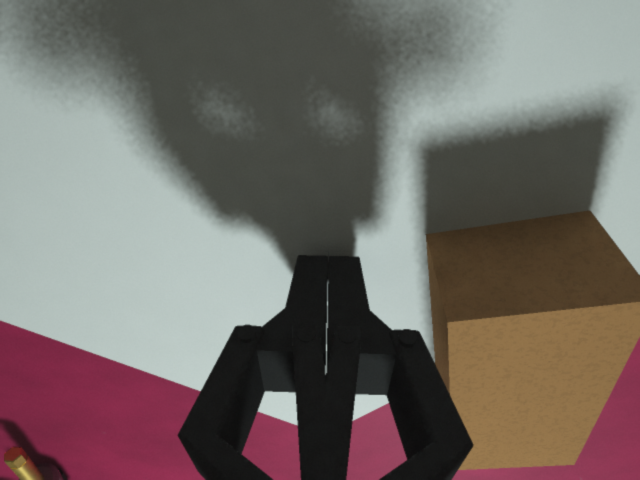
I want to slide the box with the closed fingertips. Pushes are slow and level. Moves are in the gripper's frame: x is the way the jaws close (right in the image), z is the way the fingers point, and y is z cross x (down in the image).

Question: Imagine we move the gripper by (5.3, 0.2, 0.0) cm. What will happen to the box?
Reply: It slides, and turns clockwise by about 35° (seen from above).

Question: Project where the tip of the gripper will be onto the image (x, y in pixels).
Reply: (487, 286)

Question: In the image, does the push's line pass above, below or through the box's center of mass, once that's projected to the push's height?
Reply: Above it

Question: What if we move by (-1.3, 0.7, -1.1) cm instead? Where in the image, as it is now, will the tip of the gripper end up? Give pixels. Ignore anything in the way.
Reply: (288, 317)

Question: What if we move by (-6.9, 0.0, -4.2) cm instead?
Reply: (55, 394)

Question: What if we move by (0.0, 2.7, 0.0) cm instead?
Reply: (326, 326)
